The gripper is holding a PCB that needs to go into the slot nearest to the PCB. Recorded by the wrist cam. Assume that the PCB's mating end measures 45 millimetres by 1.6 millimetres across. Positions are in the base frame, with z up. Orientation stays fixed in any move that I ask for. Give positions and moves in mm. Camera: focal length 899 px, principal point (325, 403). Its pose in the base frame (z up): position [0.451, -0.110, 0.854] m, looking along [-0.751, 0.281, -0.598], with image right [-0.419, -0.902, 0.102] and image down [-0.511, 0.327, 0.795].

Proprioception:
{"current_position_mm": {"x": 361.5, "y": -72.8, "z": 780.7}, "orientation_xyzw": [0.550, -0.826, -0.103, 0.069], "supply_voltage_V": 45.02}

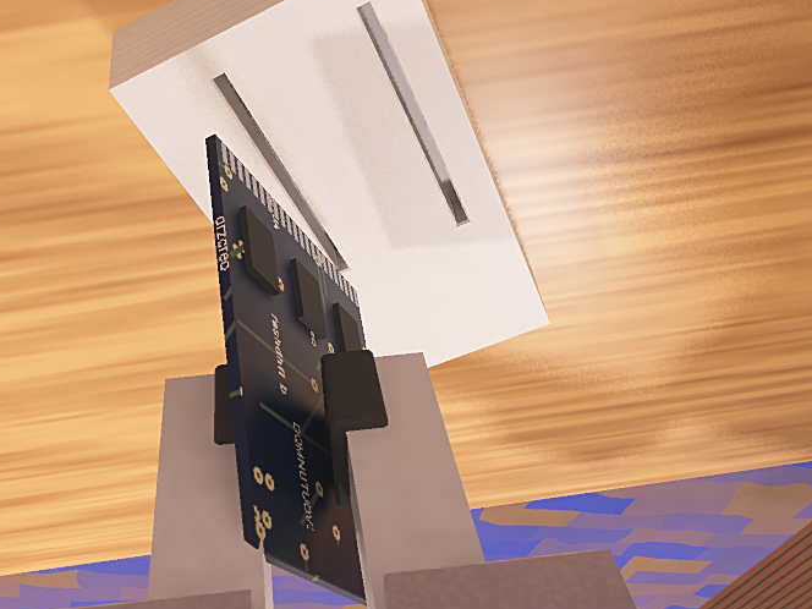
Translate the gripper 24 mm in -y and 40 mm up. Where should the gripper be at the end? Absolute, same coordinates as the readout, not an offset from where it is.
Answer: {"x": 361.5, "y": -96.8, "z": 820.7}
